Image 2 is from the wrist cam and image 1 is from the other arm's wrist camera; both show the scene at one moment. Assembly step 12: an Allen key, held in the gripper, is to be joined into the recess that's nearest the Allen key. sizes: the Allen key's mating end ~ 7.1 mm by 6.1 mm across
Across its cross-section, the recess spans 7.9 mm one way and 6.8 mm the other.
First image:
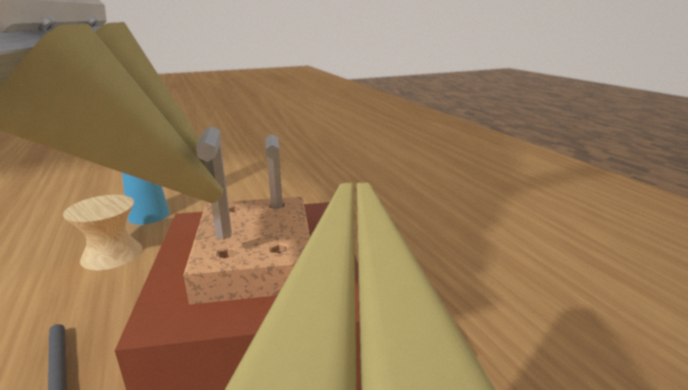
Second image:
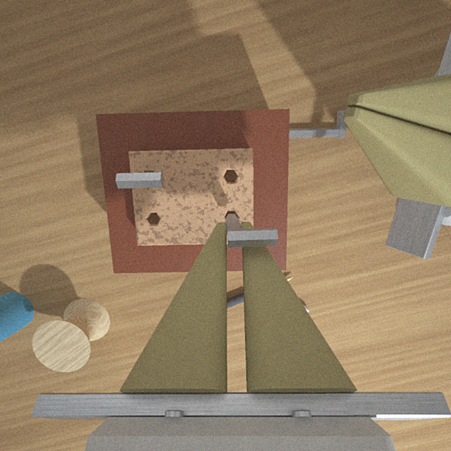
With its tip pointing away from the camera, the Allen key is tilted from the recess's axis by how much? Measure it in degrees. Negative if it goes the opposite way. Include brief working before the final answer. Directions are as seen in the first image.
Tip at (224, 235)
30 mm back along its center line: (215, 169)
If it were straight, that would be at (214, 168)
The difference has a component of 1.0 px towards the camera
At about 0.87 px/mm, that's 1.0 / 0.87 = 1.1 mm
Its rear end leans asin(1.1 / 30) = 2° that way, so its tip points away from the camera
Final answer: 2
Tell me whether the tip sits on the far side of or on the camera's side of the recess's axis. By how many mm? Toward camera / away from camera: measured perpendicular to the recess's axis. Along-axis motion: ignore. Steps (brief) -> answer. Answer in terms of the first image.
Tip at (224, 235), recess at (226, 252)
Gap along the axis ≈ 8.2 mm
Pushed straight in, it lands at (226, 252)
Its miss has a component of 0.1 px towards the camera
Scale that way ≈ 1.2 px/mm
Offset = 0.1 / 1.2 = 0.1 mm
Final answer: 0.1 mm to the camera's side
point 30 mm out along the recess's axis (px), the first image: (217, 187)
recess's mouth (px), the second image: (231, 217)
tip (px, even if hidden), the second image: (231, 219)
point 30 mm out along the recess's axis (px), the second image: (231, 228)
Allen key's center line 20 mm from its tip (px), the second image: (233, 226)
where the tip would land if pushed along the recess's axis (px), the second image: (231, 217)
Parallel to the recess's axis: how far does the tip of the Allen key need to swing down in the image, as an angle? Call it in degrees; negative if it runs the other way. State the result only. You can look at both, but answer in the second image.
-1
